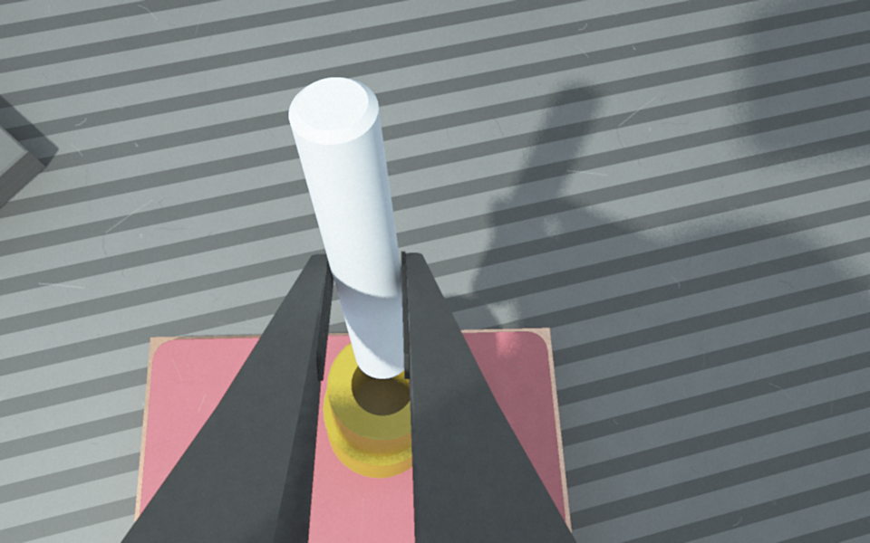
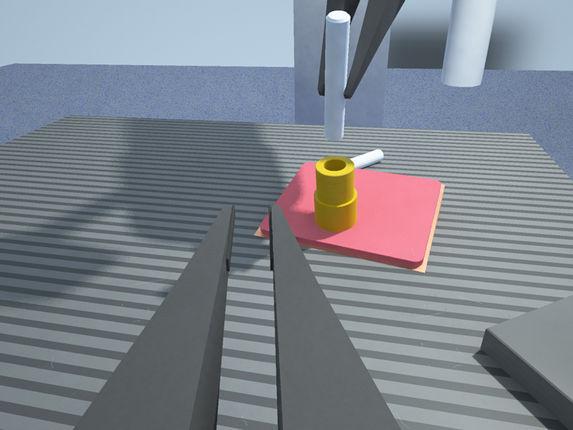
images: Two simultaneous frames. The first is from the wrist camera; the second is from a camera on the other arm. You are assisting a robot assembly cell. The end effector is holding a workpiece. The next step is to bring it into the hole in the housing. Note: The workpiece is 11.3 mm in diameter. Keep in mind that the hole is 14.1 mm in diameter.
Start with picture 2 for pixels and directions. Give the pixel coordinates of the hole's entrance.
[334, 165]

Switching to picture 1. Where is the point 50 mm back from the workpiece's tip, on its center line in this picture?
[353, 204]

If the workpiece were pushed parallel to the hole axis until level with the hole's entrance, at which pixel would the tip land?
[382, 381]

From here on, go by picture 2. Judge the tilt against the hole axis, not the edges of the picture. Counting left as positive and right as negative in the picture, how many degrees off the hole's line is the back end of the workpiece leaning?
-3°

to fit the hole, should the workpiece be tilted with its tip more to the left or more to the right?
right

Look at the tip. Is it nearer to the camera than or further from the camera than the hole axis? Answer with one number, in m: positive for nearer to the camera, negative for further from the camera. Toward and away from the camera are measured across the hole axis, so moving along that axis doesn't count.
0.0007

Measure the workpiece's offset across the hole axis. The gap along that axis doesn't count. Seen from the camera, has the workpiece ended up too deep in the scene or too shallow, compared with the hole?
Too shallow

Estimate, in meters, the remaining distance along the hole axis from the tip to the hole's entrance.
0.0204 m

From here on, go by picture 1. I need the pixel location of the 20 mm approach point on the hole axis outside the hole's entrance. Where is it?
[384, 359]

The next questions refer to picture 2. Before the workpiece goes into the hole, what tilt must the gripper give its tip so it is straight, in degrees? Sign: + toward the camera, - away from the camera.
+11°

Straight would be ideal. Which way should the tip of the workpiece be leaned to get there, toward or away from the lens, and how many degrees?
Toward the lens, 11°

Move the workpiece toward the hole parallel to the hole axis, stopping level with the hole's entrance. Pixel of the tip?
[334, 165]

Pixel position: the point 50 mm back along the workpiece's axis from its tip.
[336, 57]

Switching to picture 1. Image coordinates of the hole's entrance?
[382, 384]

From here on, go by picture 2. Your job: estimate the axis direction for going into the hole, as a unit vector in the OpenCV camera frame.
[0.09, 0.78, 0.61]

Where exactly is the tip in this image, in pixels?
[333, 136]

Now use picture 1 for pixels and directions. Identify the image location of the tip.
[384, 354]

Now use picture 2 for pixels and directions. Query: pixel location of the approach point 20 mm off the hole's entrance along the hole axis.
[334, 136]

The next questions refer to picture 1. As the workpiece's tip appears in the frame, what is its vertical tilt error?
Tip tilted down

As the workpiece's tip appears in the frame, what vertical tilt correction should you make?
Tip tilted up
